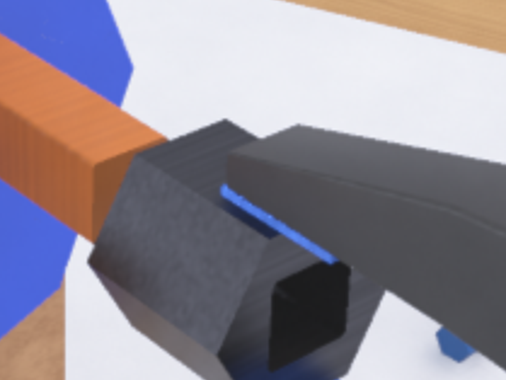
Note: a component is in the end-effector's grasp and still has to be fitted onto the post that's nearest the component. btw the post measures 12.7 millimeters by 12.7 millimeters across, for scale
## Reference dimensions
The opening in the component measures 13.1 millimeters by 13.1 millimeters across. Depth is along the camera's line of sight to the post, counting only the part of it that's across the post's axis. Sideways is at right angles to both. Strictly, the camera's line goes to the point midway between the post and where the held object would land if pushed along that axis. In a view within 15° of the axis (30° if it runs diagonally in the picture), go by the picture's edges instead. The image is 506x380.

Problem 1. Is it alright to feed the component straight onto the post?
Yes. It's lined up and straight, so slide it straight on.
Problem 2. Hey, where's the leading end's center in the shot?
(177, 221)
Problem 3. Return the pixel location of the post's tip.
(130, 191)
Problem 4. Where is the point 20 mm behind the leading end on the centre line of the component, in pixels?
(282, 291)
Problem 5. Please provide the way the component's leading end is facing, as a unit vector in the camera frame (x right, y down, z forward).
[-0.66, -0.35, 0.66]
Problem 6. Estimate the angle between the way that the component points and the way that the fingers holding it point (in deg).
0°
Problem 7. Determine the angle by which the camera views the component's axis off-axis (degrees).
50°
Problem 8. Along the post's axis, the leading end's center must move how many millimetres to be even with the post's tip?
9.6 mm
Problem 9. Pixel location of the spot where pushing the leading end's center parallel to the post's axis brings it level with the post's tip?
(130, 191)
